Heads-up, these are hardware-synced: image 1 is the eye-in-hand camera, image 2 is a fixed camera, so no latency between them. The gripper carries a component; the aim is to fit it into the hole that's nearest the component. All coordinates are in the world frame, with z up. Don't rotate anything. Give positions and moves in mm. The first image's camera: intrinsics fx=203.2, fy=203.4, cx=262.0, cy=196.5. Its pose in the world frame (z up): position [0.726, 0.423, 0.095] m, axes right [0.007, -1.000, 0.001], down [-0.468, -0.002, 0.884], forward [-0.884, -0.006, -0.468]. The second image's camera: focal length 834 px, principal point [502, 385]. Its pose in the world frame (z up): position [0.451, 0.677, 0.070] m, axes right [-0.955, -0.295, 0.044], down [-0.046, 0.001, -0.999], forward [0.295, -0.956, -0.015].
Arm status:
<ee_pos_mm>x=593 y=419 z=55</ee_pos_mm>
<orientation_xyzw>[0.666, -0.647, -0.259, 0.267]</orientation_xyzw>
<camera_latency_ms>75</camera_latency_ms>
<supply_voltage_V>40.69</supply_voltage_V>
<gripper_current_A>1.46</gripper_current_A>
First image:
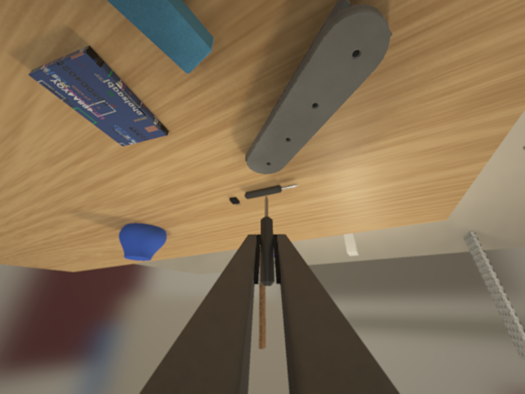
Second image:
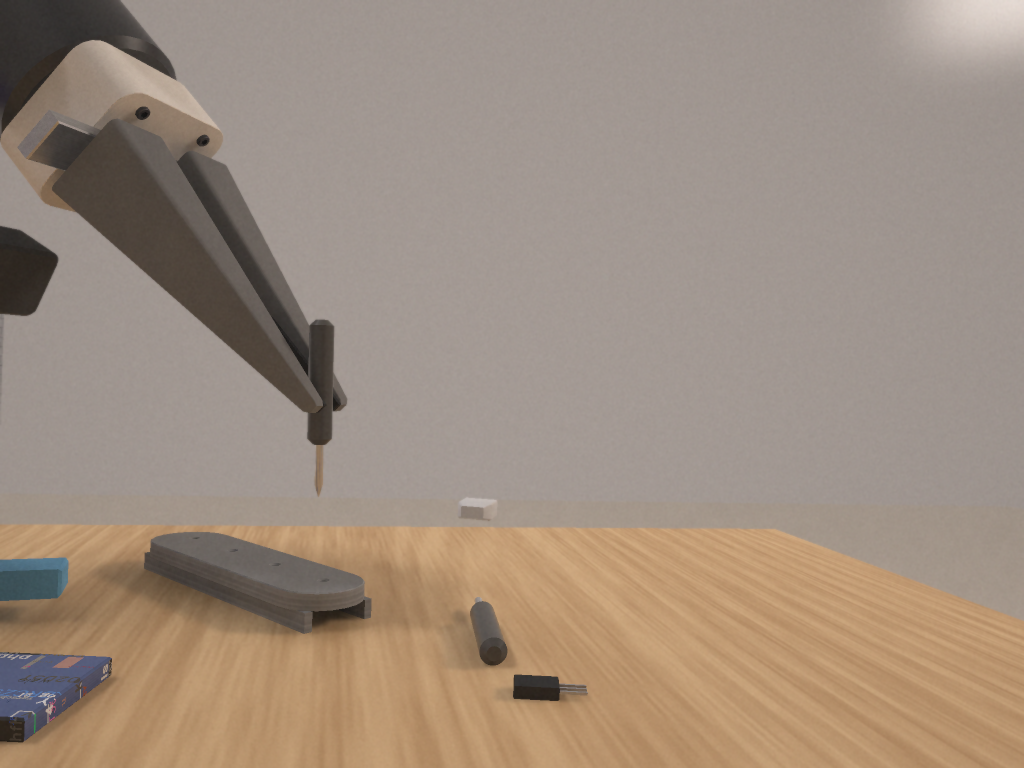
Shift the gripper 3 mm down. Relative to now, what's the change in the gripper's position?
x=0 y=0 z=-3
